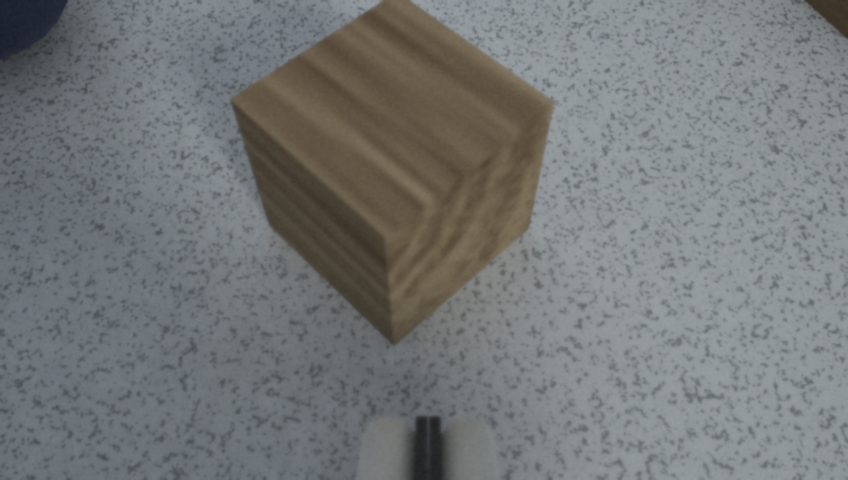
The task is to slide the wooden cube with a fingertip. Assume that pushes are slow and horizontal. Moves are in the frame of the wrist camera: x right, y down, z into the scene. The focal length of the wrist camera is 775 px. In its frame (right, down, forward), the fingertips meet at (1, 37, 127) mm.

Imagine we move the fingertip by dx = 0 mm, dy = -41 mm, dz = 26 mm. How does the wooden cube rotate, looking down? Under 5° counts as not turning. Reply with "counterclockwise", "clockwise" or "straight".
straight

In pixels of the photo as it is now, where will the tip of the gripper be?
(425, 215)

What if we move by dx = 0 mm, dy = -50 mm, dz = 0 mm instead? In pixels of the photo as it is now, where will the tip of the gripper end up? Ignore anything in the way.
(428, 159)

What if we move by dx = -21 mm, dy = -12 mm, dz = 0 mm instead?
(302, 392)
